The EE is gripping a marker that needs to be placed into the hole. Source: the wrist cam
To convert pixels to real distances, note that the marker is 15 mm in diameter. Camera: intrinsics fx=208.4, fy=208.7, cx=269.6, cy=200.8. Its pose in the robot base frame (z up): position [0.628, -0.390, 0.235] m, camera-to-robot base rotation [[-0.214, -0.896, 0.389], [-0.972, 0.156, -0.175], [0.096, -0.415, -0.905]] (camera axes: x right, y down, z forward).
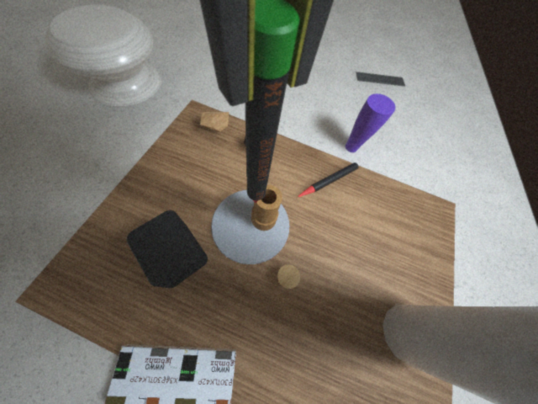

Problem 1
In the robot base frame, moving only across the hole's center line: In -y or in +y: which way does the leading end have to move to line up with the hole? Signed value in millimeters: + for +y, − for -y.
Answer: -13
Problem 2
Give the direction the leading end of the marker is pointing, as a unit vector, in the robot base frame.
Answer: [0.07, -0.02, -1.00]
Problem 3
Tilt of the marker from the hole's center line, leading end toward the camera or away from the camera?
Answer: away
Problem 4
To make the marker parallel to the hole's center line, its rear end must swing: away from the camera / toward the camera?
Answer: away
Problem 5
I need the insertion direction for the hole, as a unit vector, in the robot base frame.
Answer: [0.00, 0.00, -1.00]
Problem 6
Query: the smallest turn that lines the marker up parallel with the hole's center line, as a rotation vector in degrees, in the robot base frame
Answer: [1, 4, 0]
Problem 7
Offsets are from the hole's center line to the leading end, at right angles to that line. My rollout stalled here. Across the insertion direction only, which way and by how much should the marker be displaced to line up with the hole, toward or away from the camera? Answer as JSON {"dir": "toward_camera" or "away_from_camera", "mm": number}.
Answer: {"dir": "away_from_camera", "mm": 8}
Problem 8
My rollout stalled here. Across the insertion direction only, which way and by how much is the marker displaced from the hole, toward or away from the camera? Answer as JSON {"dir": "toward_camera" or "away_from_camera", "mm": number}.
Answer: {"dir": "toward_camera", "mm": 8}
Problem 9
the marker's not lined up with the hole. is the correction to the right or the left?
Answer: to the right
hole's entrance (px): (268, 196)
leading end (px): (255, 202)
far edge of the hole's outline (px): (269, 189)
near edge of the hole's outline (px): (267, 204)
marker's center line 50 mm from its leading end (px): (257, 176)
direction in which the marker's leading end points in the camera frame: [-0.10, 0.35, 0.93]
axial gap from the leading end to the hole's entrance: 0 mm
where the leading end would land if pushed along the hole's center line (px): (255, 202)
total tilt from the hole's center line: 4°
